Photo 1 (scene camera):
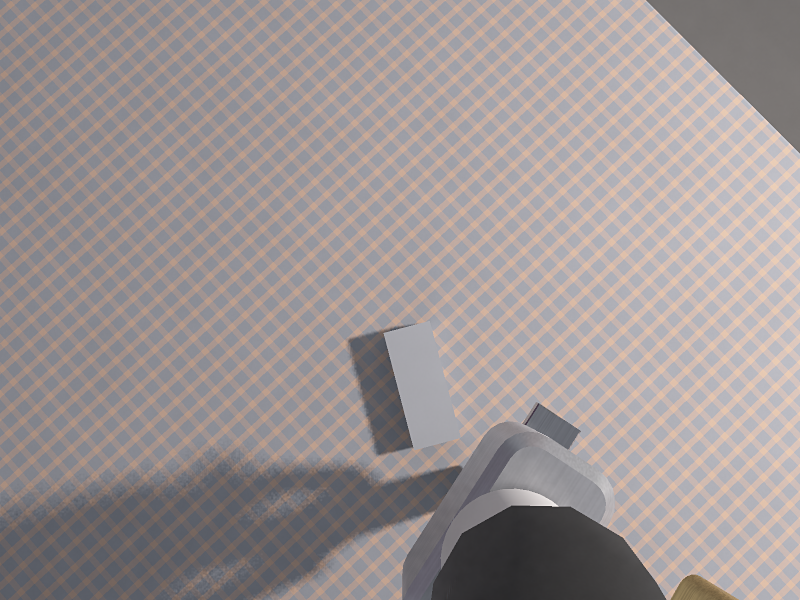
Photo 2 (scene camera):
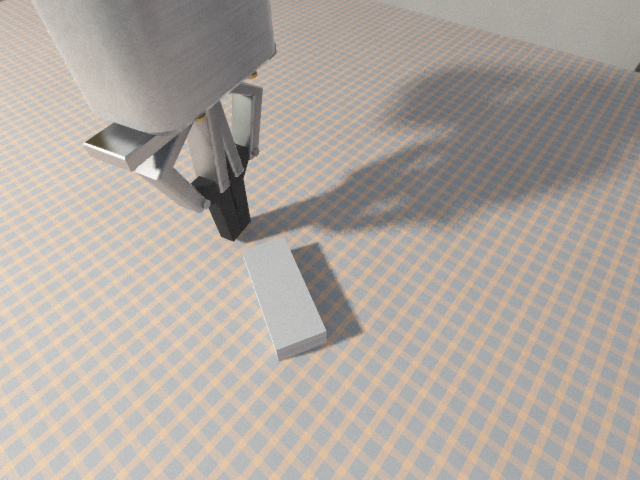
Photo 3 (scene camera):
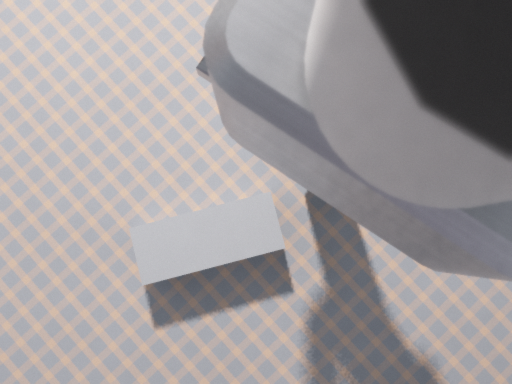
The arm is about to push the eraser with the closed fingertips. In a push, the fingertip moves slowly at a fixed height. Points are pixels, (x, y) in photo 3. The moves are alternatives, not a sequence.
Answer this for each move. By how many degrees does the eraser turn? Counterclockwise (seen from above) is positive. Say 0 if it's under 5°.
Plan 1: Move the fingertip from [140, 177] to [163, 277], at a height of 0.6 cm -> 46
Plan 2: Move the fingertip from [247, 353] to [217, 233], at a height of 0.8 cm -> 19
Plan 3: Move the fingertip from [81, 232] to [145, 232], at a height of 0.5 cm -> 0
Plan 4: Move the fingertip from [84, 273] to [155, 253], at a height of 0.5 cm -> 0
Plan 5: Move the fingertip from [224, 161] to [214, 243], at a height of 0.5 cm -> -36
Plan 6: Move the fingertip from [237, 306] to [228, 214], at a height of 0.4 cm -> 43
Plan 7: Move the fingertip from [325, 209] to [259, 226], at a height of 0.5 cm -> 0
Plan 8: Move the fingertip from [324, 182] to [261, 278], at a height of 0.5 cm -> -32
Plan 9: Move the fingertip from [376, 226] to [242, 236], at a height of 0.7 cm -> 0
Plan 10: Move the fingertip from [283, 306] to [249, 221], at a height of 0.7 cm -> 35
